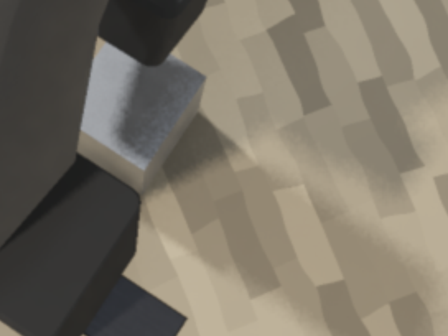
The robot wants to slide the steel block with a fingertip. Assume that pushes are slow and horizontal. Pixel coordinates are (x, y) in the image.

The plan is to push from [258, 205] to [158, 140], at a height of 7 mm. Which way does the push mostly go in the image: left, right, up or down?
left

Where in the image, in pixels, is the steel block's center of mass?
[131, 112]

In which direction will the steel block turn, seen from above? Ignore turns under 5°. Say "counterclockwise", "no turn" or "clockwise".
no turn
